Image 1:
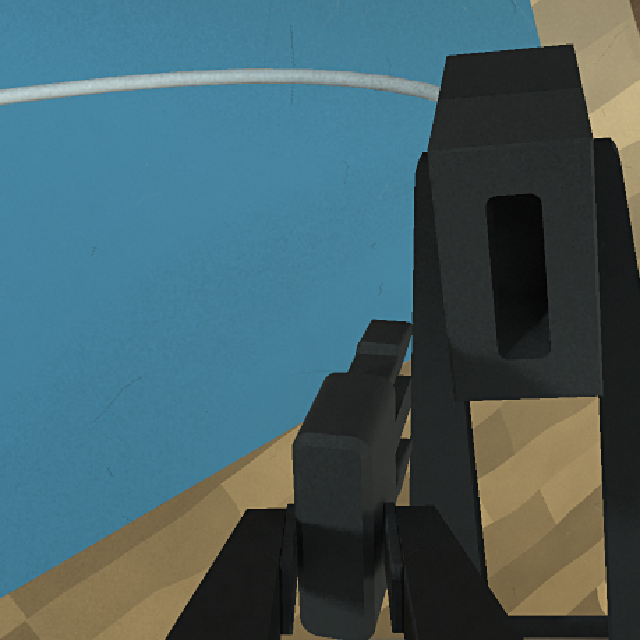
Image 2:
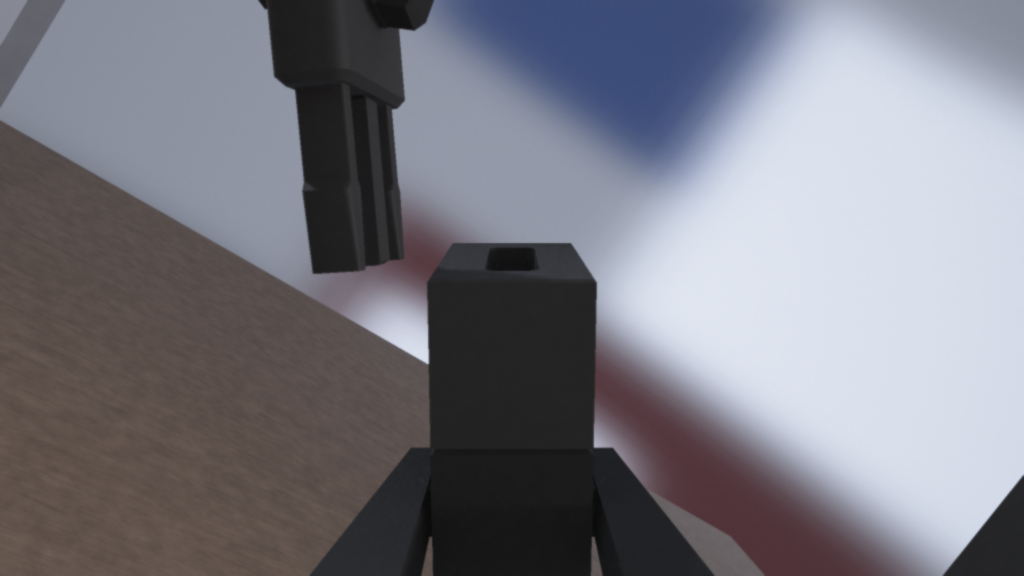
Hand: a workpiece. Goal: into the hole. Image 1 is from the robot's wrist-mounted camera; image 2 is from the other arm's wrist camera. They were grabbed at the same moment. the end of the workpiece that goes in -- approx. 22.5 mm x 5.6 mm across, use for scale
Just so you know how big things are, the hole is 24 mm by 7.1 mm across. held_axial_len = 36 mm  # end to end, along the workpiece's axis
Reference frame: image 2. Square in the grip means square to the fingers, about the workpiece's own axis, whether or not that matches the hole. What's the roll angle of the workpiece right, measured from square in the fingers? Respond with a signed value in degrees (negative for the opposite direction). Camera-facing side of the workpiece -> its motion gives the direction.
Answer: +0.7
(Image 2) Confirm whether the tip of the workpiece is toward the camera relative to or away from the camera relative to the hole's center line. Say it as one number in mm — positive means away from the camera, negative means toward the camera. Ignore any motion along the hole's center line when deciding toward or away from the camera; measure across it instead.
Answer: -13
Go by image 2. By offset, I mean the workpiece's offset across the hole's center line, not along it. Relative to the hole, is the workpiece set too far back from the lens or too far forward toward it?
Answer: Too far forward toward the lens, 13 mm.
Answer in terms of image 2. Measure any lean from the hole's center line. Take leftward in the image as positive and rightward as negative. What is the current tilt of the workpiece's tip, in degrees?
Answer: -3.6°
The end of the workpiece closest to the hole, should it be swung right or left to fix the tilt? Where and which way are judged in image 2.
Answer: It should be swung left.
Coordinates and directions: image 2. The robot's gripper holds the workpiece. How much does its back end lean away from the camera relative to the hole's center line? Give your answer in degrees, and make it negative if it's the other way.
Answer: +4.7
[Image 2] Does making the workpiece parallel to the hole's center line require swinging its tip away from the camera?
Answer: yes
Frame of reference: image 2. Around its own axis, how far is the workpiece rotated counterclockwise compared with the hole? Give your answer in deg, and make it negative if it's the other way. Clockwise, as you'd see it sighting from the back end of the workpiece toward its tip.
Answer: -5.7
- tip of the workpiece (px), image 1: (391,387)
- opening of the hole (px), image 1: (519,279)
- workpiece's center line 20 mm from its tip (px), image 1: (362,466)
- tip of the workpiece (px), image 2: (363,265)
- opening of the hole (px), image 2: (511,257)
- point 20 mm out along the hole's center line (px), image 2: (511,114)
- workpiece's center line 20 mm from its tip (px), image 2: (348,101)
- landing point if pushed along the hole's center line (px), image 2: (363,274)
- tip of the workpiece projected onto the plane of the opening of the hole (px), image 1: (392,383)
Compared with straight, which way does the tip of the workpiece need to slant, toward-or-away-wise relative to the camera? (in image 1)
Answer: Toward the camera
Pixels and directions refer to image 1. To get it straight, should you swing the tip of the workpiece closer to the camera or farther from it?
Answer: closer
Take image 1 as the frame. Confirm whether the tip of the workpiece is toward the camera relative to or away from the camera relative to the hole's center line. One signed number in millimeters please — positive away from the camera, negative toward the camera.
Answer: +18
